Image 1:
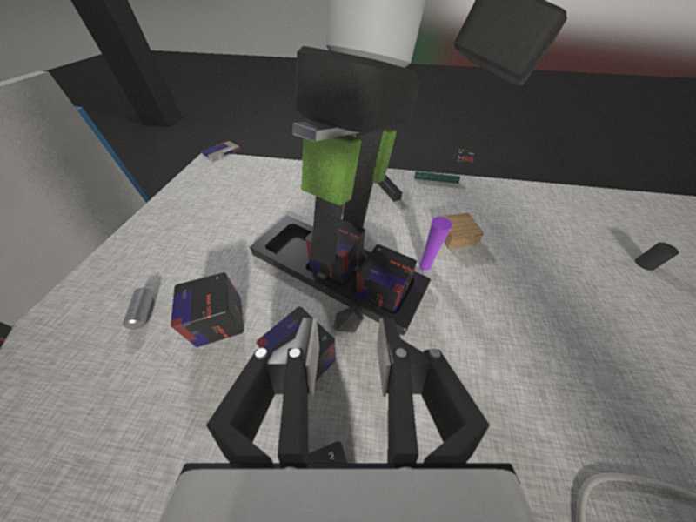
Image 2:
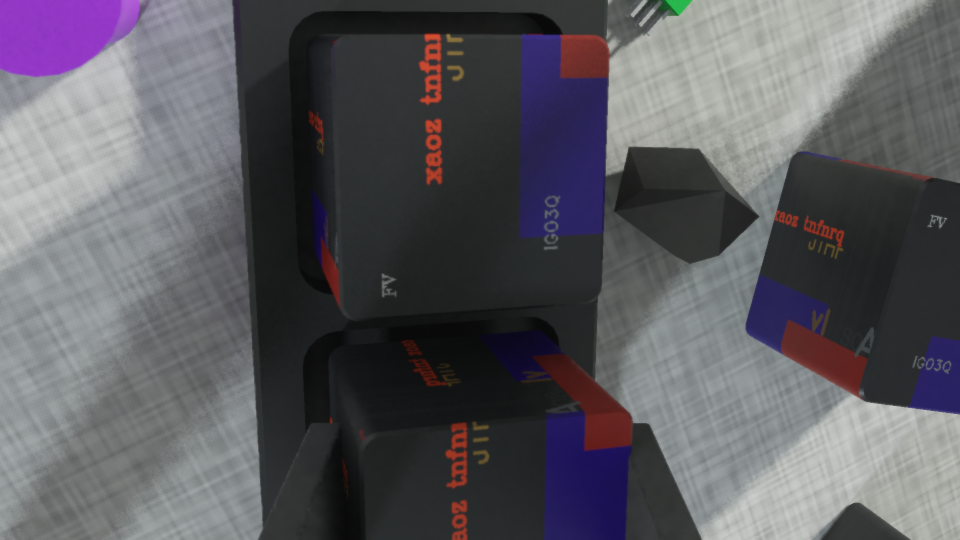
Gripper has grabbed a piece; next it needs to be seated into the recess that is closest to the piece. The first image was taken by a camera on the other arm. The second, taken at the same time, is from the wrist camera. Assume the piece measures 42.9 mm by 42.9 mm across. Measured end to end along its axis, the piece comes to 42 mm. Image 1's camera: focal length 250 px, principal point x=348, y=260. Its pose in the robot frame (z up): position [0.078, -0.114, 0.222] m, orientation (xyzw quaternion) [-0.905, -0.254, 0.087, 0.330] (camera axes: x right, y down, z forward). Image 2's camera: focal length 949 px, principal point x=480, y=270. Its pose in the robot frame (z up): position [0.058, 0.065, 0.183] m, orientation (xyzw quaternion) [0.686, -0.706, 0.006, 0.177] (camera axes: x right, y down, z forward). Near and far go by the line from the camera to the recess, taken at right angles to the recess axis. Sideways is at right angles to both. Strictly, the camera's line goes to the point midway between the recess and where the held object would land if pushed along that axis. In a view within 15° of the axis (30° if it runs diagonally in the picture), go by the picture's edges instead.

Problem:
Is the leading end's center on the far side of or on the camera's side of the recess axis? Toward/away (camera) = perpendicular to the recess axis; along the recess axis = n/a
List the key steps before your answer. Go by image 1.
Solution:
Image 1: leading end at x=336, y=261, recess at x=335, y=262
Image 2: leading end at x=441, y=441, recess at x=436, y=446
Let g be the gap along the axis, d the offset away from image 1's camera, and s the offset to the right in image 1
s ≈ 1.2 mm
In image 1 it looks 0.2 mm out along the axis: 0.64 g + 0.77 d = 0.2
In image 2 it looks 1.4 mm across the axis (right is positive): -0.99 d - 0.17 s = 1.4
Solving: g = 2.3 mm, d = -1.6 mm
=> camera's side
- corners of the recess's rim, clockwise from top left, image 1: x=329, y=239, x=367, y=256, x=343, y=289, x=302, y=268
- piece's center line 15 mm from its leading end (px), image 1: x=336, y=252
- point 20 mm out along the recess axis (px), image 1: x=335, y=249
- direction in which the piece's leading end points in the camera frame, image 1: [-0.01, 0.64, 0.77]
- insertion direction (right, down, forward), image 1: [-0.01, 0.64, 0.77]
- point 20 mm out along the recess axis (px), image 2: x=460, y=491
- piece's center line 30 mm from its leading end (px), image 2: x=481, y=514
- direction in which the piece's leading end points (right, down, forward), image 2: [-0.26, -0.23, 0.94]
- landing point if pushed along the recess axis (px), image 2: x=439, y=436
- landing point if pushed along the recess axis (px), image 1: x=336, y=263
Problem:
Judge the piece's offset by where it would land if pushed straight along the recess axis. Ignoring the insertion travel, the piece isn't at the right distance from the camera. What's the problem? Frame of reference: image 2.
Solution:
It's too close to the camera.
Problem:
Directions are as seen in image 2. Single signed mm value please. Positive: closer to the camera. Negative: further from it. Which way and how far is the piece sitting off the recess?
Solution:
1.4
